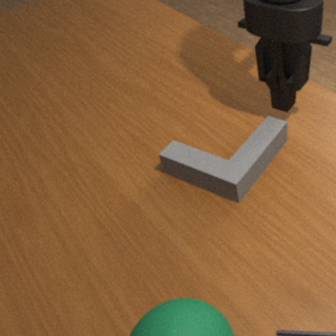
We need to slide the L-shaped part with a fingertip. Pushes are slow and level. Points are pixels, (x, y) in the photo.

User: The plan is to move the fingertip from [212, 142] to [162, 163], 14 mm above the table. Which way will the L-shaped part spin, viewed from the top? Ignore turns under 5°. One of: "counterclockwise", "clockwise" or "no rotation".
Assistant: counterclockwise
